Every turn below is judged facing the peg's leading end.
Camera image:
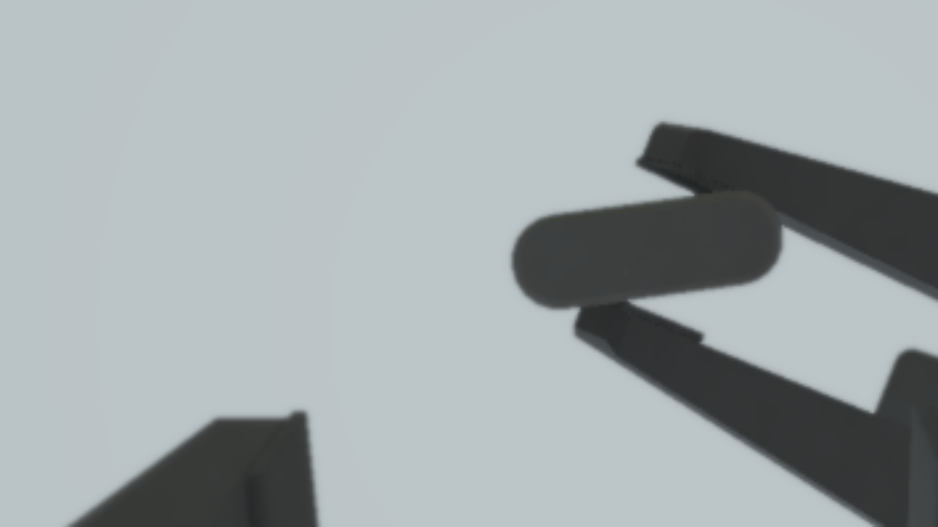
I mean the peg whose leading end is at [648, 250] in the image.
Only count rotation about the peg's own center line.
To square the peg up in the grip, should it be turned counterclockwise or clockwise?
Clockwise
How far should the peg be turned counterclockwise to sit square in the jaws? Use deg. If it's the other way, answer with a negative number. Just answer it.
-30
